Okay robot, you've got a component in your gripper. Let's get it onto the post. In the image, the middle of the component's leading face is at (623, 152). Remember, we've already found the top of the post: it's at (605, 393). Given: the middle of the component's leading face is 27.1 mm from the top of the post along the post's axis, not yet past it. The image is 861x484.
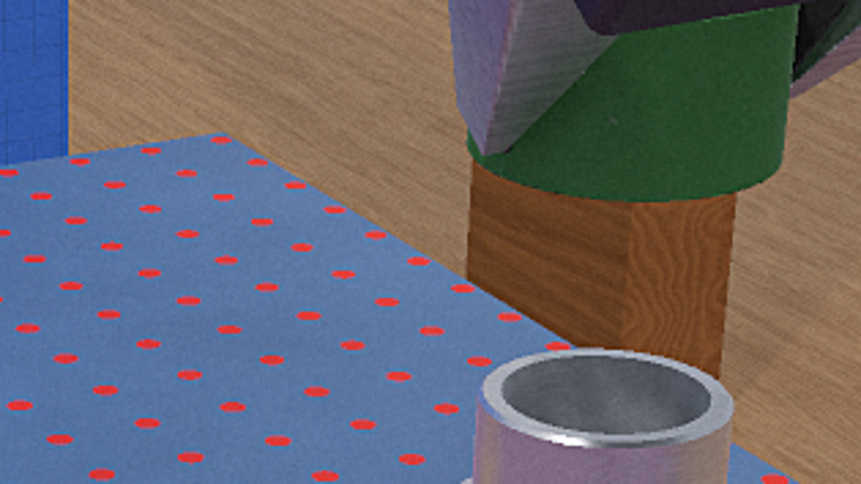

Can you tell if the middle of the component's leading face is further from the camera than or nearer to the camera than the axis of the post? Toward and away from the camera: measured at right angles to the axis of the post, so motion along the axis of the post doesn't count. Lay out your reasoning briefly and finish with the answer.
Bottom at (623, 152), post at (605, 393)
Gap along the axis ≈ 27.1 mm
Pushed straight on, it lands at (606, 372)
Its miss has a component of 21.1 px further from the camera
Scale that way ≈ 3.17 px/mm
Offset = 21.1 / 3.17 = 6.7 mm
So: Further
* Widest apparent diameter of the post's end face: 246 px
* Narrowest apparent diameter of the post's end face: 91 px
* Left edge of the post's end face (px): (483, 386)
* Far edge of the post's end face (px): (609, 349)
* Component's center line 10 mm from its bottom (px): (630, 66)
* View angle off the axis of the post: 68 degrees
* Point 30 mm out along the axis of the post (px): (625, 146)
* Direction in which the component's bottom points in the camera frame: [0.00, 0.88, 0.47]
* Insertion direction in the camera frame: [0.01, 0.88, 0.47]
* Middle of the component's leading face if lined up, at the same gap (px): (623, 170)
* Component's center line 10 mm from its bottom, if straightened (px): (630, 66)
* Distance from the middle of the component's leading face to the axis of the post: 6.6 mm
